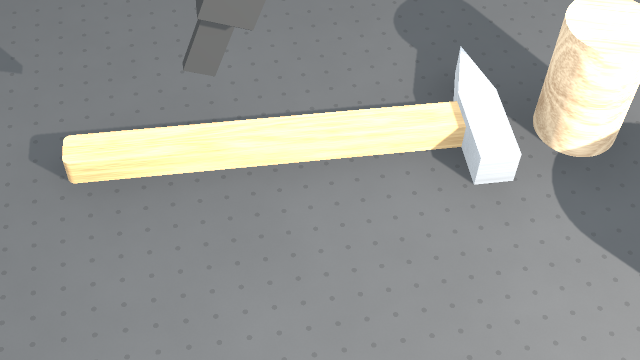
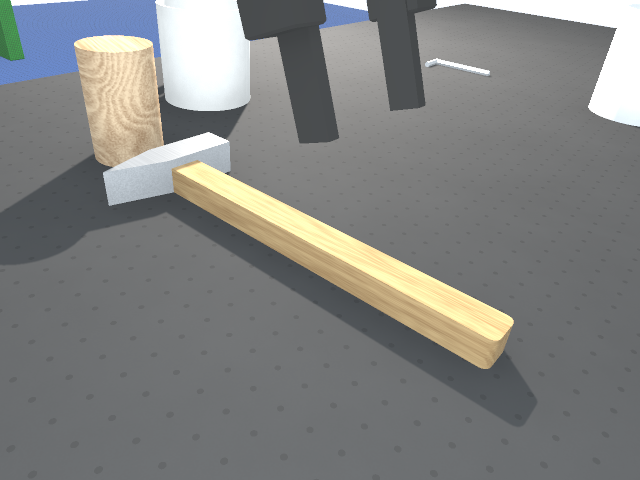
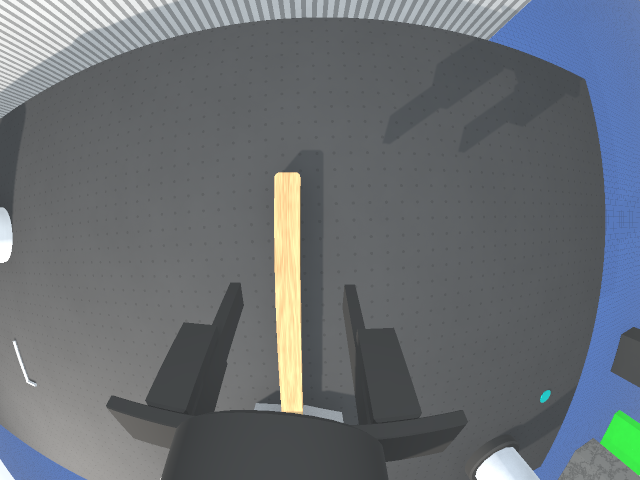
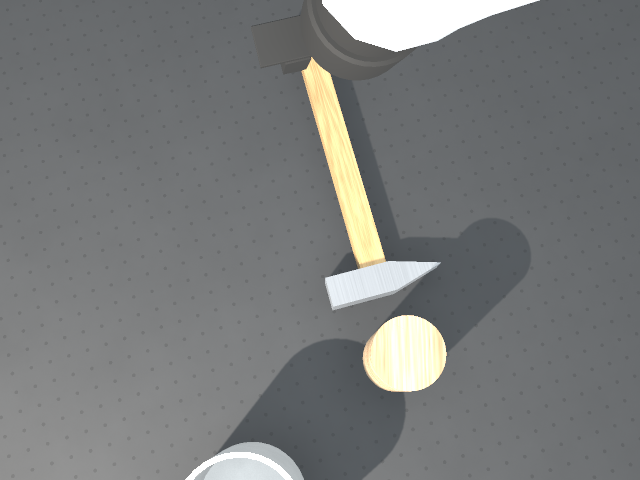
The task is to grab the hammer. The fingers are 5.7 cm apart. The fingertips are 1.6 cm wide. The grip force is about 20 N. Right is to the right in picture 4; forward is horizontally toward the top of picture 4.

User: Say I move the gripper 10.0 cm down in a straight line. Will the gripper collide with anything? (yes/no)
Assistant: yes
